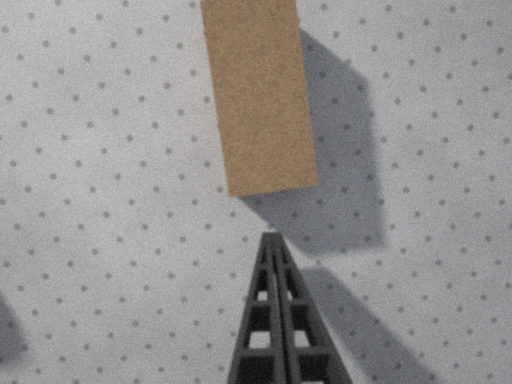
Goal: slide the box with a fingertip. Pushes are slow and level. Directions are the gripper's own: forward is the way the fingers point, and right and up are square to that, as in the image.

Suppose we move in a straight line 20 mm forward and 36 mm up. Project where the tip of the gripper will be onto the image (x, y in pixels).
(269, 155)

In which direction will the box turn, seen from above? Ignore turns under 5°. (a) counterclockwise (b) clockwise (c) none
c
